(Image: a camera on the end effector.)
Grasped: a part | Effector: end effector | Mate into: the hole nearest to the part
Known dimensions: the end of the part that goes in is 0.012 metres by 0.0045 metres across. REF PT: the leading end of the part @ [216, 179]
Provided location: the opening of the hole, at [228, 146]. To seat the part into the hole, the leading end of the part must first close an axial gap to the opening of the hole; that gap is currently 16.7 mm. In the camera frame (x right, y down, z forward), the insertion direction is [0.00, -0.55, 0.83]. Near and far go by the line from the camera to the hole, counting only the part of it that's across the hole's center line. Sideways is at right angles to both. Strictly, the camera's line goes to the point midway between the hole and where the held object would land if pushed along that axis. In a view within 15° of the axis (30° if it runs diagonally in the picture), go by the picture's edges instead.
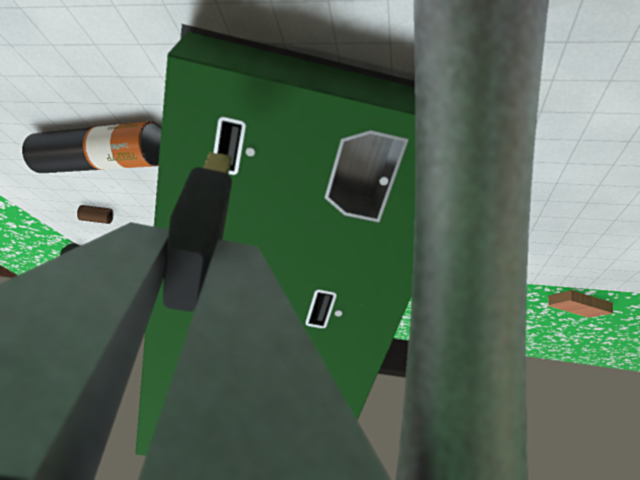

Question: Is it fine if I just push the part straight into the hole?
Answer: Yes. It's lined up and straight, so guide it straight in.
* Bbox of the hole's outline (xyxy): [214, 119, 242, 172]
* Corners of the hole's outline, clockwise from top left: [221, 119], [242, 124], [234, 172], [214, 167]
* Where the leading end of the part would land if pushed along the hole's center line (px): [228, 146]
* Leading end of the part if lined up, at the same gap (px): [216, 179]
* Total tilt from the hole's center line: 0°
